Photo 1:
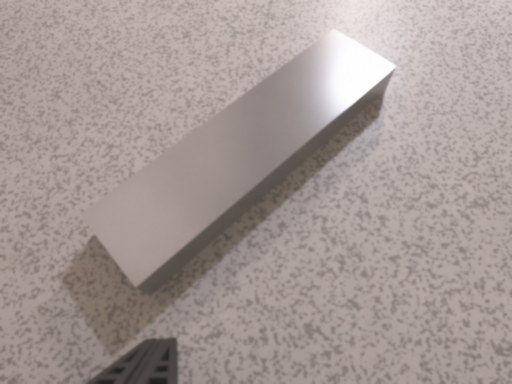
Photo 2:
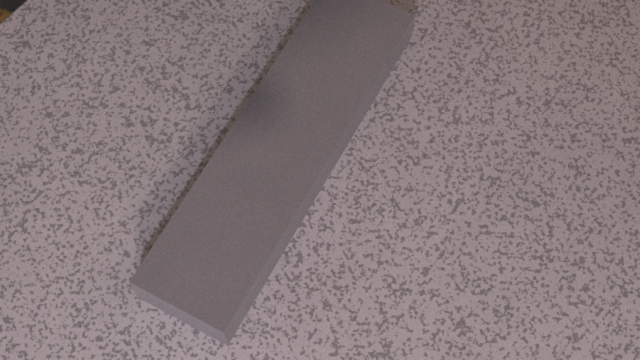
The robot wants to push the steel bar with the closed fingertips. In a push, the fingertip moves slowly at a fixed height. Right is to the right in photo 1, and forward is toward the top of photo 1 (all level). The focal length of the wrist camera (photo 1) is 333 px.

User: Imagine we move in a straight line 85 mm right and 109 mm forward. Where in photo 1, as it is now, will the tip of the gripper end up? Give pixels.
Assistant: [351, 112]

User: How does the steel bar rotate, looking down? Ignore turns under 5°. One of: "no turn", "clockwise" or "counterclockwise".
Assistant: no turn

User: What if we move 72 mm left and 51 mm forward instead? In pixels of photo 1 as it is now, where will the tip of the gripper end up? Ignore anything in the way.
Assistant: [18, 222]

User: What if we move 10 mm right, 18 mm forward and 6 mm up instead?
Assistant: [189, 292]

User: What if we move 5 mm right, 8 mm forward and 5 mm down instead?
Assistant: [180, 322]

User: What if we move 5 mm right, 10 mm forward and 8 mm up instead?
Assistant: [173, 313]

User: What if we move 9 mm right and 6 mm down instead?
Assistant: [189, 346]

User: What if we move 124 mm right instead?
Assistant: [499, 344]
